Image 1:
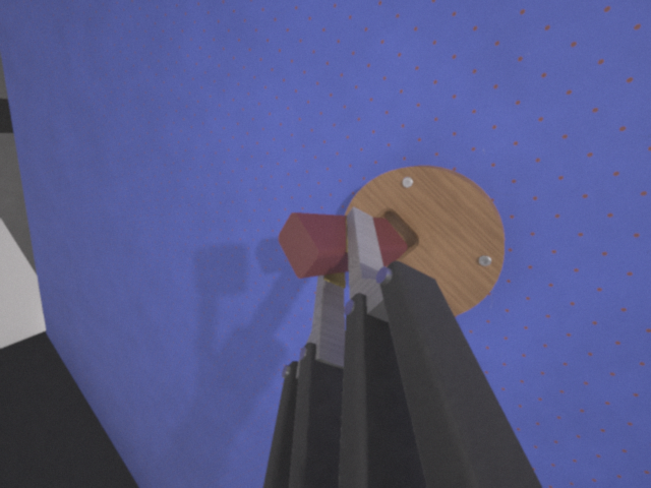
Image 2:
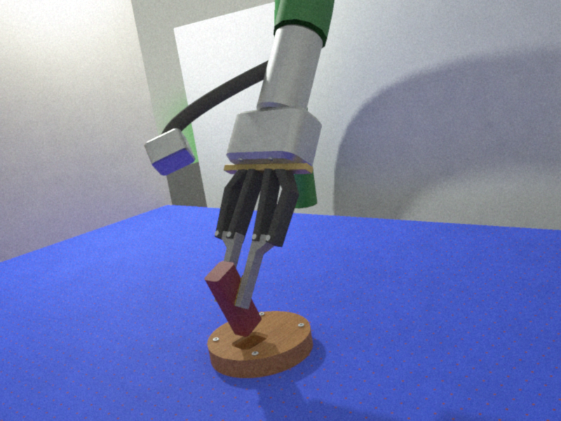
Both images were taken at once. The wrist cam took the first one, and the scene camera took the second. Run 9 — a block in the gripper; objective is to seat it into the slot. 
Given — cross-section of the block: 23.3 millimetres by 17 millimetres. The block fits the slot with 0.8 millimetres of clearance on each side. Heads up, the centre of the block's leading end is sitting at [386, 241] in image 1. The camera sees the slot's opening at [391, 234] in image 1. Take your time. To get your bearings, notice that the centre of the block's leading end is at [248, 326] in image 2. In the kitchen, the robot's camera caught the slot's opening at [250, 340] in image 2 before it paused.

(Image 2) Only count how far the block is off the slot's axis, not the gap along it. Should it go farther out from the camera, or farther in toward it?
Farther in toward the camera, 1.2 mm.
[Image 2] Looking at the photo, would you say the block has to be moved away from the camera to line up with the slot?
No
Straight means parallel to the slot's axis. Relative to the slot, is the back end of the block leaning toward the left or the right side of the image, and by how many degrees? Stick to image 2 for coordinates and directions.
Toward the left side, 14.3 degrees
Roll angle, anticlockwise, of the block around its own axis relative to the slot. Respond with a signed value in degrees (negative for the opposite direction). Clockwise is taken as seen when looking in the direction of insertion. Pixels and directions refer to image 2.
4.8
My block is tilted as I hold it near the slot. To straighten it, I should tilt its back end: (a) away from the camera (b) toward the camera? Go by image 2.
a
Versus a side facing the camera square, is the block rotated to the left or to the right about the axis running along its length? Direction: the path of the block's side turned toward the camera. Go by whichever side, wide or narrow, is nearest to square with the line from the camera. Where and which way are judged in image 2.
right
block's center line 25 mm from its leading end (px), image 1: [355, 242]
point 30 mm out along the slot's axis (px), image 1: [371, 250]
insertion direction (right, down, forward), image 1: [0.53, -0.28, 0.80]
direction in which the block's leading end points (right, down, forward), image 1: [0.73, -0.03, 0.68]
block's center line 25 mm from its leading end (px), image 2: [236, 304]
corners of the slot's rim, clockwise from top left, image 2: [231, 344], [253, 331], [268, 336], [246, 349]
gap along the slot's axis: 12.7 mm
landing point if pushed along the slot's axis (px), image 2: [250, 339]
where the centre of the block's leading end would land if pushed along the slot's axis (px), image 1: [393, 235]
